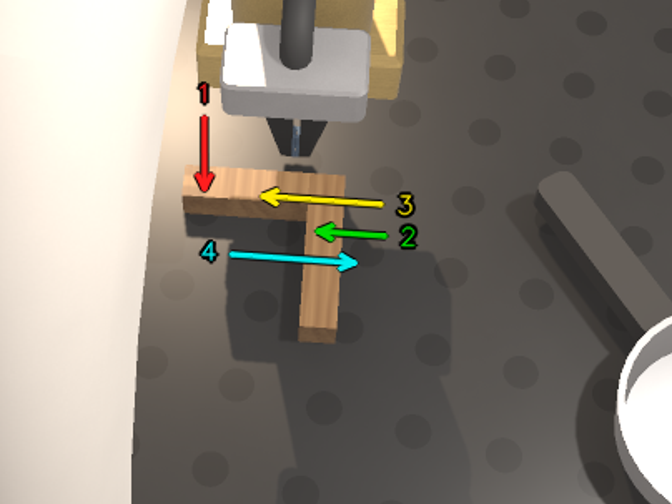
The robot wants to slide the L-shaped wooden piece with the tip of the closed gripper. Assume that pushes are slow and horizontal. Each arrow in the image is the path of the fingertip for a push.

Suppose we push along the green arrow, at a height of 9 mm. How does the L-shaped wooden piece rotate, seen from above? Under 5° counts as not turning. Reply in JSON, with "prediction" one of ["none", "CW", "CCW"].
{"prediction": "none"}
